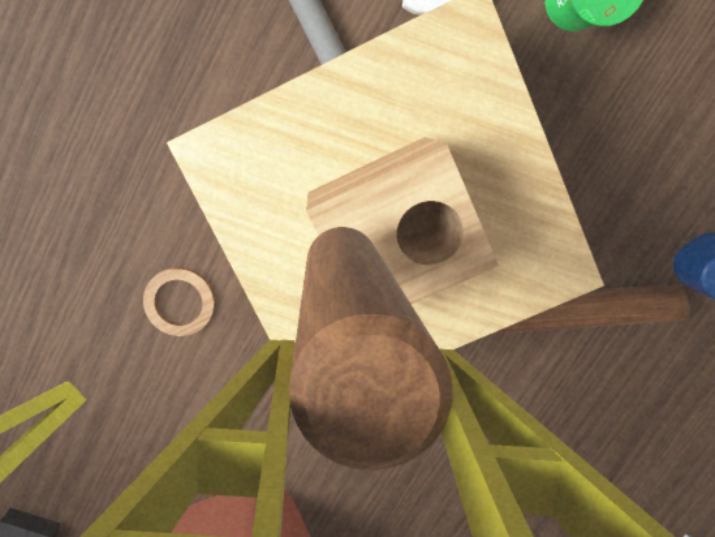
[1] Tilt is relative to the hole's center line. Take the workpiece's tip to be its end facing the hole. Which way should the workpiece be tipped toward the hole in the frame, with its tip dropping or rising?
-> rising

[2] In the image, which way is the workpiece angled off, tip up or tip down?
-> Tip down

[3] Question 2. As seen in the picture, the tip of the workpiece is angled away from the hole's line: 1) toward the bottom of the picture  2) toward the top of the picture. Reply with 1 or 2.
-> 1

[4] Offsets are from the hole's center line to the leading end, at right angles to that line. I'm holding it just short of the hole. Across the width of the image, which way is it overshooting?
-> To the left.

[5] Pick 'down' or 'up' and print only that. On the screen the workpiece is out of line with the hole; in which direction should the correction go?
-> up

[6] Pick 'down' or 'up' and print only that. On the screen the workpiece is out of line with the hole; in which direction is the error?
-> down

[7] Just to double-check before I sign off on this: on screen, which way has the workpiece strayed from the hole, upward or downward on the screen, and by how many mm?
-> Downward, 4 mm
